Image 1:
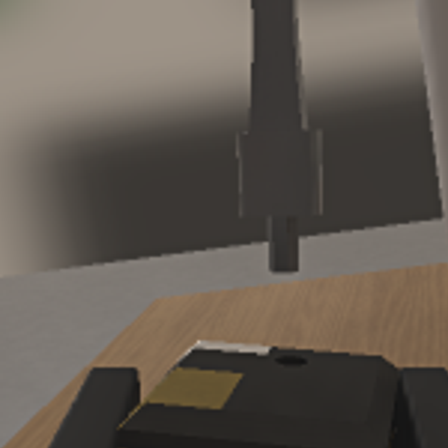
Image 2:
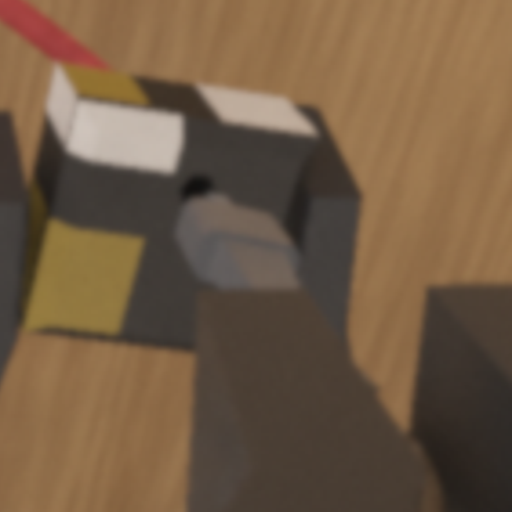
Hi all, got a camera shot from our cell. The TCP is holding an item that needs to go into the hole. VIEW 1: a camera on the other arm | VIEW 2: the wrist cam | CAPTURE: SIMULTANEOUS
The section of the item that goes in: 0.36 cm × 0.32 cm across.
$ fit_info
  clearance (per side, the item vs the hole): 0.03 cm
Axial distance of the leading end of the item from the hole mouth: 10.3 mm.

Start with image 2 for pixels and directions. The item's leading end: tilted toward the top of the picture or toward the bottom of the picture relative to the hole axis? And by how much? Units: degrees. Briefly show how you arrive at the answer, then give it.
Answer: Leading end at [212, 208]
20 mm back along its center line: [254, 275]
If it were straight, that would be at [268, 291]
The difference has a component of 16.0 px toward the top of the picture
At about 10.12 px/mm, that's 16.0 / 10.12 = 1.6 mm
Its tail end leans asin(1.6 / 20) = 5° that way, so its leading end points toward the bottom of the picture
=> 5 deg down
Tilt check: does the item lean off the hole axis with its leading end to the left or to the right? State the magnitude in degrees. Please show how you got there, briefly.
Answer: Leading end at [212, 208]
20 mm back along its center line: [254, 275]
If it were straight, that would be at [268, 291]
The difference has a component of 15.3 px to the left
At about 10.86 px/mm, that's 15.3 / 10.86 = 1.4 mm
Its tail end leans asin(1.4 / 20) = 4° that way, so its leading end points to the right
=> 4 deg right
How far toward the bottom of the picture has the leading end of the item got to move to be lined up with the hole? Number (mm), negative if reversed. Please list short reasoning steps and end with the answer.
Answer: Leading end at [212, 208], hole at [198, 191]
Gap along the axis ≈ 10.3 mm
Pushed straight in, it lands at [188, 172]
Its miss has a component of 19.3 px toward the top of the picture
Scale that way ≈ 8.78 px/mm
Offset = 19.3 / 8.78 = 2.2 mm
=> 2.2
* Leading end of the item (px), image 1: [284, 271]
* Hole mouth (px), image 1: [291, 360]
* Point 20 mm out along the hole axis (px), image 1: [298, 194]
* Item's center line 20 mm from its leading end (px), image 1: [278, 101]
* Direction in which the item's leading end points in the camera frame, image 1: [0.04, 0.99, 0.14]
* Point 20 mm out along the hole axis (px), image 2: [248, 266]
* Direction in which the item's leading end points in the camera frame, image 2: [-0.02, -0.43, 0.90]
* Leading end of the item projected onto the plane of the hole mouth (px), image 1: [281, 354]
